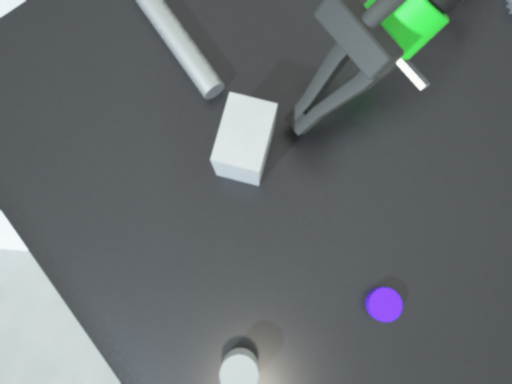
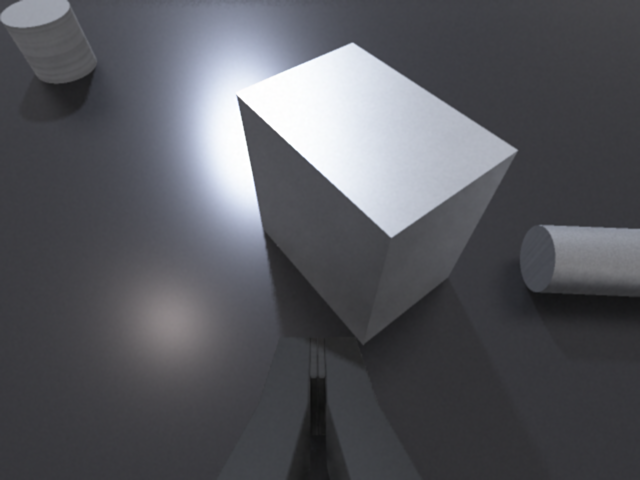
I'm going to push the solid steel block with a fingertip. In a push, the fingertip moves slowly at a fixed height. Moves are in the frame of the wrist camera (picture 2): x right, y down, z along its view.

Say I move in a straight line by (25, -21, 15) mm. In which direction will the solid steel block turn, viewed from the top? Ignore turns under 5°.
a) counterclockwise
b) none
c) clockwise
a
